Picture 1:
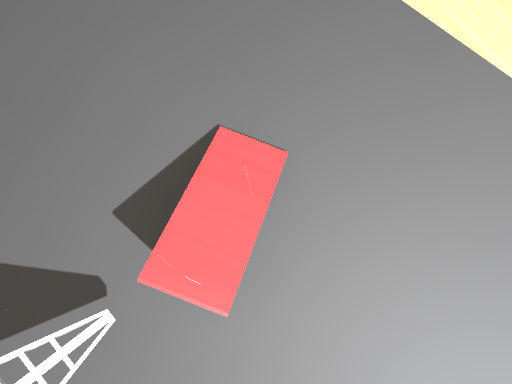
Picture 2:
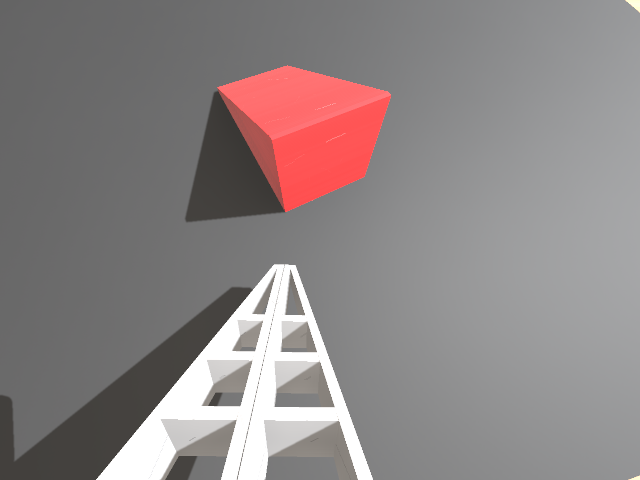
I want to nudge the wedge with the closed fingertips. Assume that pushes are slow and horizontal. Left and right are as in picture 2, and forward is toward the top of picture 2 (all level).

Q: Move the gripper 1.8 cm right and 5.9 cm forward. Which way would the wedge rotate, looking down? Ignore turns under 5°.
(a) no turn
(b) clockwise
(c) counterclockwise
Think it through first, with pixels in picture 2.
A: The push goes from [284, 272] to [329, 149].
In picture 2, it goes mostly up.
The center of mass is at [296, 125]. Projected to the push's height, it's at [295, 120].
The push's line passes right of the center of mass.
Pushing up, right of the center of mass, turns it counterclockwise.
Answer: c

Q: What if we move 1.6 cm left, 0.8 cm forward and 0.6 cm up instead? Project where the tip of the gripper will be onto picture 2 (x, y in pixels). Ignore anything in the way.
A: [240, 246]
